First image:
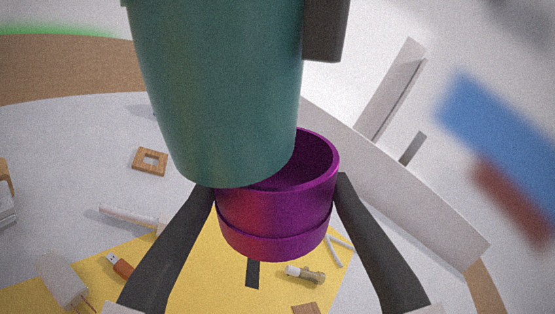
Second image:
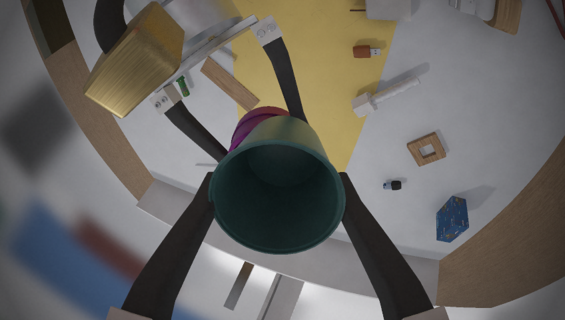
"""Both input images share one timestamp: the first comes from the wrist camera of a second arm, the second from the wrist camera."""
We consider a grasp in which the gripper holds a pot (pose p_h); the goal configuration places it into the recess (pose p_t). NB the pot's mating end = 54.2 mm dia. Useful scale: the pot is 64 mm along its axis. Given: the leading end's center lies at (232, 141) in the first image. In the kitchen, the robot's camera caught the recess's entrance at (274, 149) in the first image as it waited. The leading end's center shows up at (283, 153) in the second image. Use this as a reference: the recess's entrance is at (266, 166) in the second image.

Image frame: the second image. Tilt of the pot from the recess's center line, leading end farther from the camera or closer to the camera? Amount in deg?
8° farther

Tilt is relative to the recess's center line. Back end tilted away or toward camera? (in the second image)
toward

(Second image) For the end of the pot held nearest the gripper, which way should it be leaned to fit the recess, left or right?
right

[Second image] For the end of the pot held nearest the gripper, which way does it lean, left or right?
left

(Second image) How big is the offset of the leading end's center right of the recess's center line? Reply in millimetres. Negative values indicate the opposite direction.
11.9

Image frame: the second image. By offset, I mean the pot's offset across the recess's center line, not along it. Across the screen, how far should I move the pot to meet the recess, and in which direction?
11.9 mm to the left

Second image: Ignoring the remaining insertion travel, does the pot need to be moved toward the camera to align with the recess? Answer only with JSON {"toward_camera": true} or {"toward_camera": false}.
{"toward_camera": false}
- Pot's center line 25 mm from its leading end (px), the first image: (225, 88)
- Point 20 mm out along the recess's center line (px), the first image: (274, 110)
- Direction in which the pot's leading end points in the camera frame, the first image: [-0.02, 0.76, 0.65]
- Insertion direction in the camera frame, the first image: [-0.01, 0.85, 0.52]
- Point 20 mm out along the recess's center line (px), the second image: (265, 181)
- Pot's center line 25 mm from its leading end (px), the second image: (281, 169)
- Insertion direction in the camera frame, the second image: [-0.02, -0.52, 0.85]
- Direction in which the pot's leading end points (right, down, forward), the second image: [0.06, -0.39, 0.92]
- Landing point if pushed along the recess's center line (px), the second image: (283, 147)
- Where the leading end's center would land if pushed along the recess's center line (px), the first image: (233, 157)
